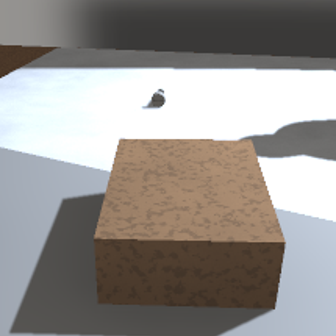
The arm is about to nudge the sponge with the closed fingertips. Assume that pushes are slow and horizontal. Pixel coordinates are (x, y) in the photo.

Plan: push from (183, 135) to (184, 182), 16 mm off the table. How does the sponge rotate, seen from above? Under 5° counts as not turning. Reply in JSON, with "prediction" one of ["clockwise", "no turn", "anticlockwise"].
{"prediction": "no turn"}
